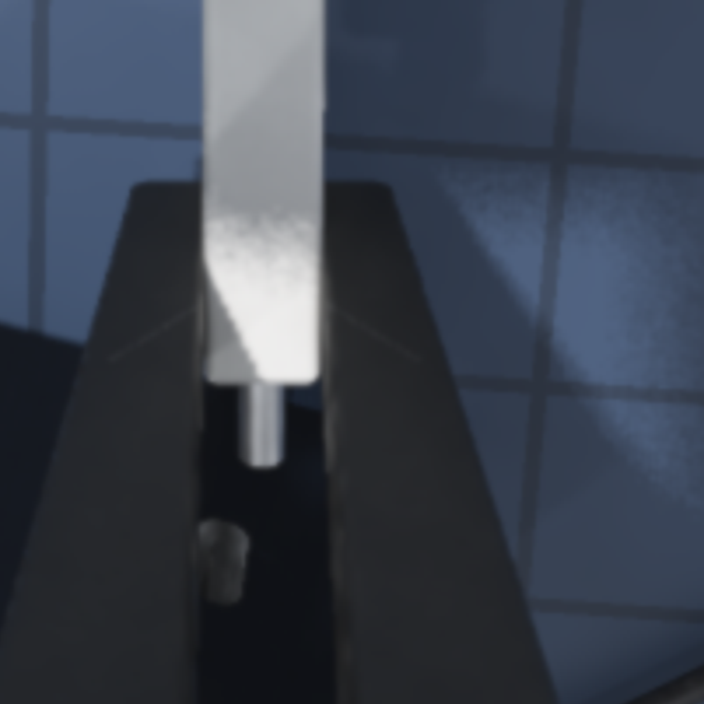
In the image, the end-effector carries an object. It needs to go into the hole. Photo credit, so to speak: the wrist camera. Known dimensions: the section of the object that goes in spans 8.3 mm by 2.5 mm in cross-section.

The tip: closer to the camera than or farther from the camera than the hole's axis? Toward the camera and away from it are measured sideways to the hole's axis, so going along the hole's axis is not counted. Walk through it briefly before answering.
Tip at [261, 433], hole at [220, 561]
Gap along the axis ≈ 10.5 mm
Pushed straight in, it lands at [214, 583]
Its miss has a component of 22.9 px closer to the camera
Scale that way ≈ 9.29 px/mm
Offset = 22.9 / 9.29 = 2.5 mm
Answer: closer
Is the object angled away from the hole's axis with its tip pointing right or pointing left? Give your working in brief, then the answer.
Tip at [261, 433]
20 mm back along its center line: [262, 112]
If it were straight, that would be at [355, 126]
The difference has a component of 93.3 px left
At about 18.25 px/mm, that's 93.3 / 18.25 = 5.1 mm
Its rear end leans asin(5.1 / 20) = 15° that way, so its tip points right
Answer: right
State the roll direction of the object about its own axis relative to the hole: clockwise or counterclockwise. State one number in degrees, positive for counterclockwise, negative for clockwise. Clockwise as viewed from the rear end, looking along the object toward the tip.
4
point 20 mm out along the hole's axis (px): [308, 271]
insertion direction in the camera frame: [-0.26, 0.90, 0.36]
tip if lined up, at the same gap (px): [265, 412]
